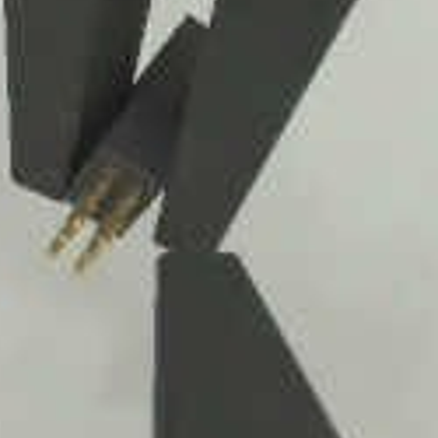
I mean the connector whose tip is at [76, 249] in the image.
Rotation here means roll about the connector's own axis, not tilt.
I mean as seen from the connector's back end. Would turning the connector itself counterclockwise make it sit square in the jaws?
No
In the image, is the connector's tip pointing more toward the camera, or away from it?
Toward
